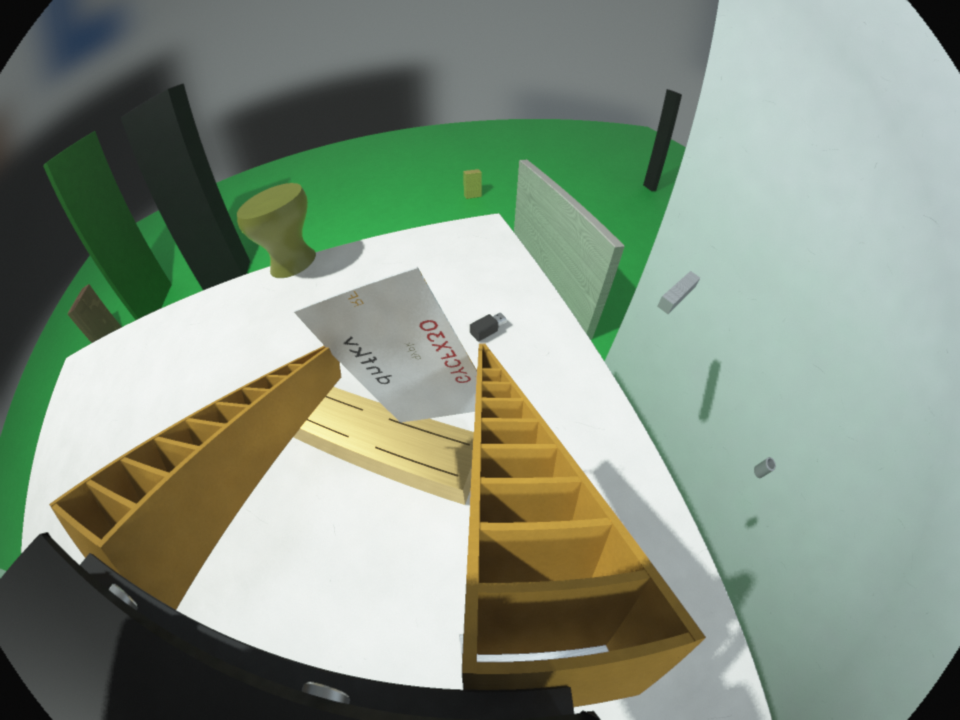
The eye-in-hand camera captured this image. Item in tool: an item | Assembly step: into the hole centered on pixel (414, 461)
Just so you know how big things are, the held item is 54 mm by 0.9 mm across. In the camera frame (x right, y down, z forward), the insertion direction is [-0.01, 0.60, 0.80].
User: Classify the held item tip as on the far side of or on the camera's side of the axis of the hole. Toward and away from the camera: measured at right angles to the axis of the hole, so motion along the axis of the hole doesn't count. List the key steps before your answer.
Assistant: Bottom at (446, 415), hole at (414, 461)
Gap along the axis ≈ 39.0 mm
Pushed straight in, it lands at (451, 445)
Its miss has a component of 5.2 px away from the camera
Scale that way ≈ 1.54 px/mm
Offset = 5.2 / 1.54 = 3.4 mm
Final answer: Far side
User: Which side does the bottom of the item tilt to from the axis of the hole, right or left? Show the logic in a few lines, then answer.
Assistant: Bottom at (446, 415)
50 mm back along its center line: (397, 355)
If it were straight, that would be at (437, 354)
The difference has a component of 38.3 px left
At about 2.53 px/mm, that's 38.3 / 2.53 = 15.1 mm
Its back end leans asin(15.1 / 50) = 18° that way, so its bottom points right
Final answer: Right
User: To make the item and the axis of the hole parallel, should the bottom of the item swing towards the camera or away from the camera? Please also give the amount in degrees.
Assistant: Away, 9 degrees
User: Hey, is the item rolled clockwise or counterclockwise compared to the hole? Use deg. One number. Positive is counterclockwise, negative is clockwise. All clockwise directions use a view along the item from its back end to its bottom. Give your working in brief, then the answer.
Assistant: Across its bottom, its midline runs from (403, 421) to (495, 408)
Matched to the hole, that would run from (406, 409) to (493, 421)
So it's rolled about 17° counterclockwise
Final answer: 17
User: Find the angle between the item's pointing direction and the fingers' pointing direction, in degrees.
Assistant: 61 degrees
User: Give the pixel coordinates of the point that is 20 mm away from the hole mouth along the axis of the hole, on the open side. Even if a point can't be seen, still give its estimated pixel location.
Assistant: (409, 448)
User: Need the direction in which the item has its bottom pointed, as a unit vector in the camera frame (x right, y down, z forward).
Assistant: [0.33, 0.60, 0.73]
